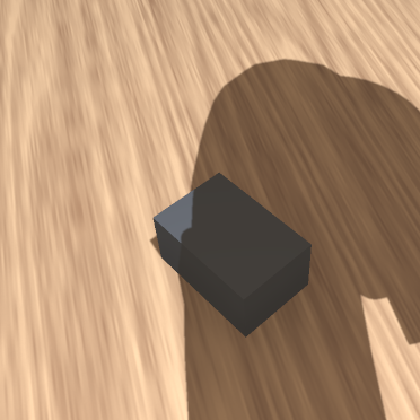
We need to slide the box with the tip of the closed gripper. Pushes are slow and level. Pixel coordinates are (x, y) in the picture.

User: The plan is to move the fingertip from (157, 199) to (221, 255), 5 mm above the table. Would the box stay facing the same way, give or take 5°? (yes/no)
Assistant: yes
